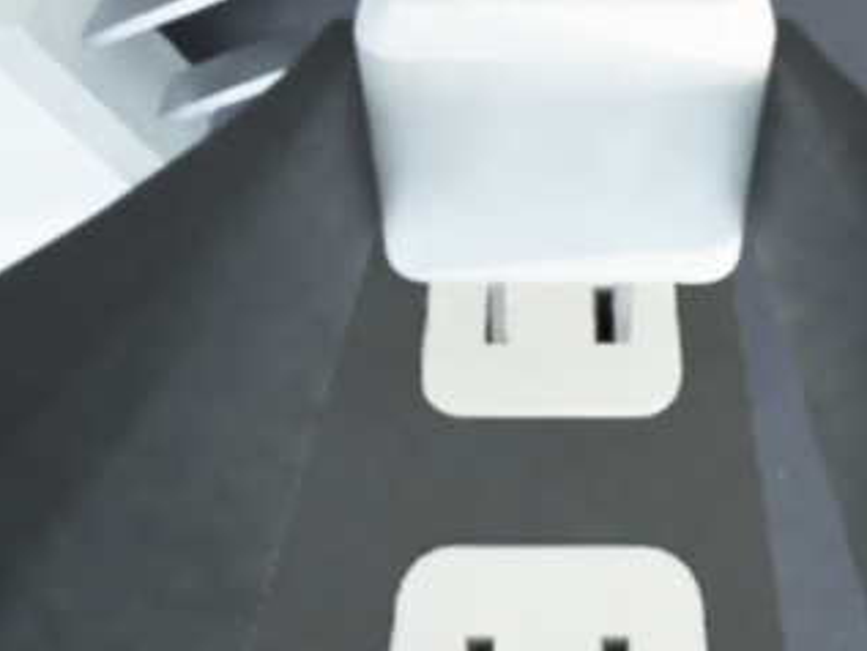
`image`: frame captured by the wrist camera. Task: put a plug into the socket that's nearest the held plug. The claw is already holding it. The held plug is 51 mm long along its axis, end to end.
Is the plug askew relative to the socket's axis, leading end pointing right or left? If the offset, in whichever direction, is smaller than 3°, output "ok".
ok

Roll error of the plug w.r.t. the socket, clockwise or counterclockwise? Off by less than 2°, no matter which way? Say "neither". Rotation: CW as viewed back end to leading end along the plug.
neither

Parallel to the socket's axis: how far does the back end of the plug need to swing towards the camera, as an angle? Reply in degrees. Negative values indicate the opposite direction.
0

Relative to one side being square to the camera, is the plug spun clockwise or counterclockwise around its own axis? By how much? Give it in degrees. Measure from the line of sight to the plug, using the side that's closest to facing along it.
0°

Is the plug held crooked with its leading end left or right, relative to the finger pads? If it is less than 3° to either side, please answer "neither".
neither

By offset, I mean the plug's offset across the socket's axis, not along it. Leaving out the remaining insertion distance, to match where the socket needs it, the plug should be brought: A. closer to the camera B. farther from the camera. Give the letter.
B

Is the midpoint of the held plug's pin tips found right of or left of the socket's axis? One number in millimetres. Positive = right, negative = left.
1.2
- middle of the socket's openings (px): (551, 314)
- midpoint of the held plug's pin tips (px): (561, 318)
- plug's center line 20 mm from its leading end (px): (562, 199)

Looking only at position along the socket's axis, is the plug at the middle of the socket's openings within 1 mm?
no
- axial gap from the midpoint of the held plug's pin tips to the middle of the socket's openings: 12.5 mm
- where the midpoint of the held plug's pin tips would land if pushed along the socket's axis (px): (561, 381)
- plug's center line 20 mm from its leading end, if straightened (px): (562, 199)
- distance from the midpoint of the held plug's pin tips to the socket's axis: 8.3 mm
